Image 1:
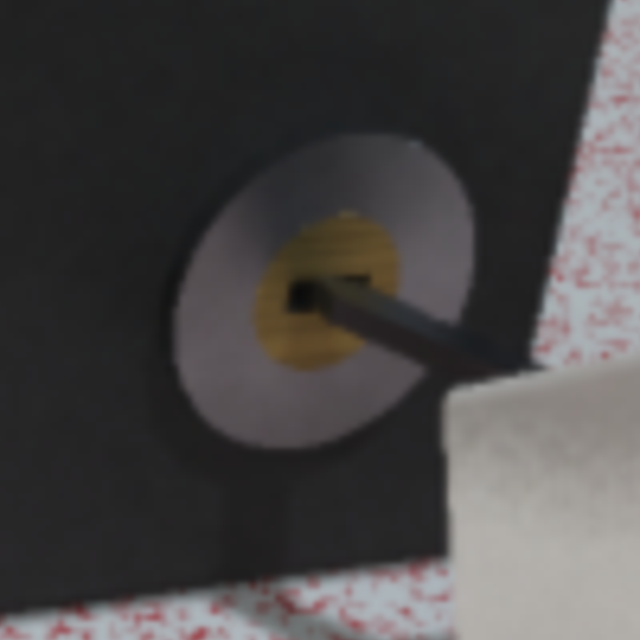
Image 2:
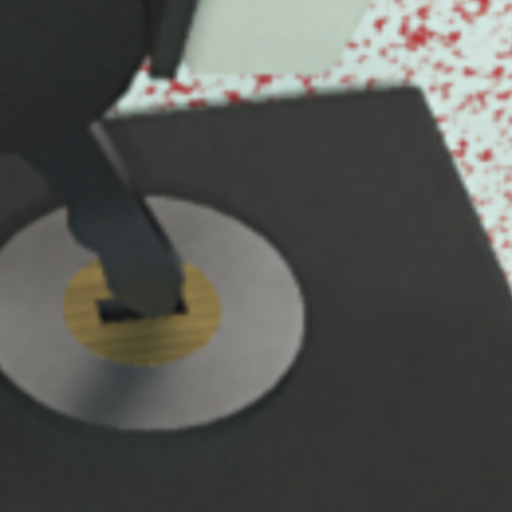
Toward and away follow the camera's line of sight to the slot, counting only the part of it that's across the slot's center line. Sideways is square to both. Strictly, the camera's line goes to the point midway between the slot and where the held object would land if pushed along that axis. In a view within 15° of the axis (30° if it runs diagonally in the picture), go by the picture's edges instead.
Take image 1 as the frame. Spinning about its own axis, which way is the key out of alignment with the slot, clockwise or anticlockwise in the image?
It's out clockwise.
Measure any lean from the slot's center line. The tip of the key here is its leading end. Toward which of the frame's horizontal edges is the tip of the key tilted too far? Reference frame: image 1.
Toward the bottom edge
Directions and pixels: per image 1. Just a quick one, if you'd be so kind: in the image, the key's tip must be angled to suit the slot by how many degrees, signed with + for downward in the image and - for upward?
-14°
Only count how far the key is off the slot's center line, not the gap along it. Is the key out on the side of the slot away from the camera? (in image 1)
No
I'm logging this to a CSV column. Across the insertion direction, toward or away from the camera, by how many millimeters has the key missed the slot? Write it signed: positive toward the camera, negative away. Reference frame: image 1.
1.5
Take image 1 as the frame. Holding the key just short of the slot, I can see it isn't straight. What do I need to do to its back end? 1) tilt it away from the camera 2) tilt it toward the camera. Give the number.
2
